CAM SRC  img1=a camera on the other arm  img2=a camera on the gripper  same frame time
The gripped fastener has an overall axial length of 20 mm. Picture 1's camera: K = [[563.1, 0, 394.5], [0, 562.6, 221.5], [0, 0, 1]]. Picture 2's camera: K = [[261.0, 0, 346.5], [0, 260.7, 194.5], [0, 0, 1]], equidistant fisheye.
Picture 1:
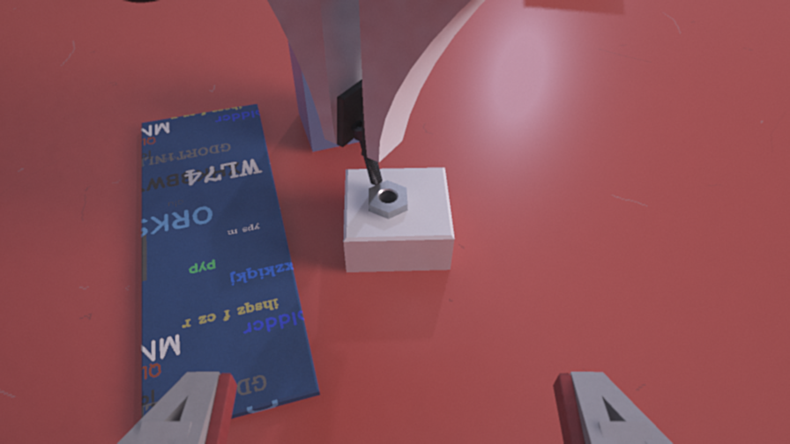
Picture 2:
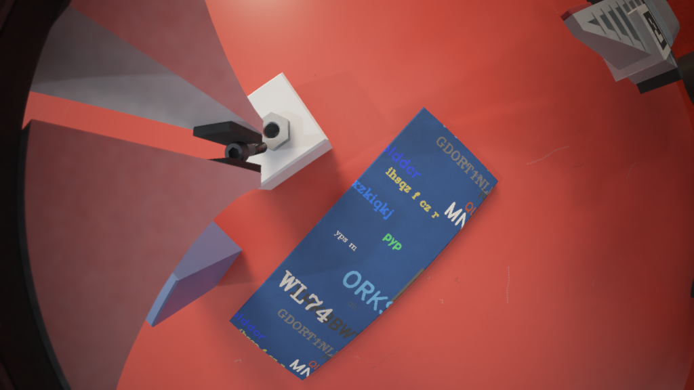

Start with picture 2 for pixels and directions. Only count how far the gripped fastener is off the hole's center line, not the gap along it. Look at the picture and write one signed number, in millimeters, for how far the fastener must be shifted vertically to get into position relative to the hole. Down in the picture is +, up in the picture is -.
-6 mm

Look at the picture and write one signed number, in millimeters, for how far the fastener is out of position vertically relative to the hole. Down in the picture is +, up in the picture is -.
+6 mm

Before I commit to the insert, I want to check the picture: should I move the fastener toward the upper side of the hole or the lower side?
Move it toward the upper side in the picture.

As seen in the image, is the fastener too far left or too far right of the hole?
Too far left

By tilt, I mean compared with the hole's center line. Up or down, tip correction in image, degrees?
Down 14°

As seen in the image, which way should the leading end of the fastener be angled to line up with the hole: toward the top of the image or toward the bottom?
bottom

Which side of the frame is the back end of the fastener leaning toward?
Left
